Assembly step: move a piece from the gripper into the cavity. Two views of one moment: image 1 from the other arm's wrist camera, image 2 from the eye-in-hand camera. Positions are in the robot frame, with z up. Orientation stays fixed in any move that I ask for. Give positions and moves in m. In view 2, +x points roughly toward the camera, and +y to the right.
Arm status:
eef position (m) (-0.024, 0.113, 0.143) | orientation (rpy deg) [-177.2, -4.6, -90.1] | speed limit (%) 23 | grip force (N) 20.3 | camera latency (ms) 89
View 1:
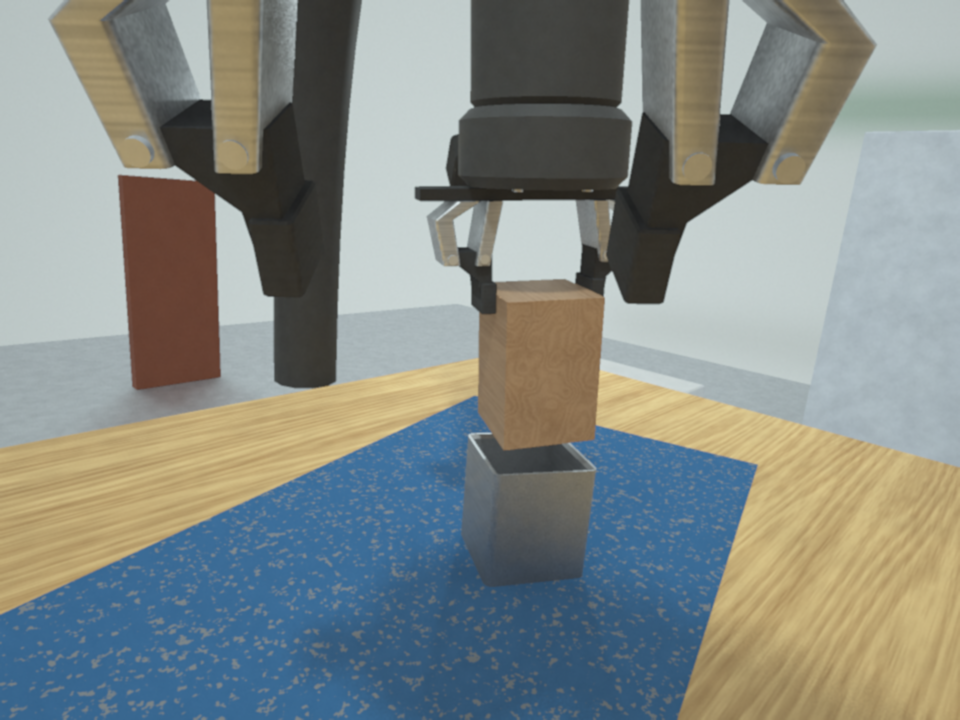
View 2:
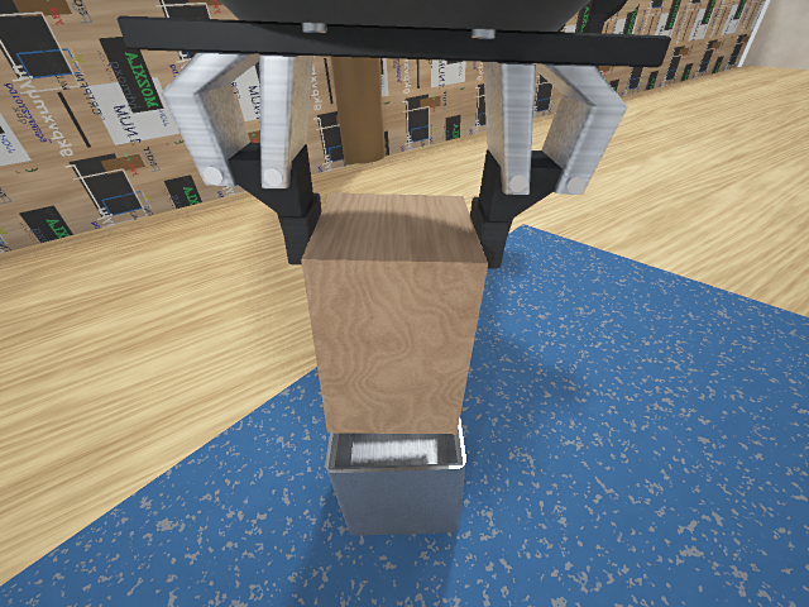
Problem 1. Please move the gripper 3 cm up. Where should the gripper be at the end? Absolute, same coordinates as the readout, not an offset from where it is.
(-0.024, 0.113, 0.173)
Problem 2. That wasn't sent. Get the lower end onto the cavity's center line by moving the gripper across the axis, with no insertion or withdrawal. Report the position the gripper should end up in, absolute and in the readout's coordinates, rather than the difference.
(-0.022, 0.113, 0.143)
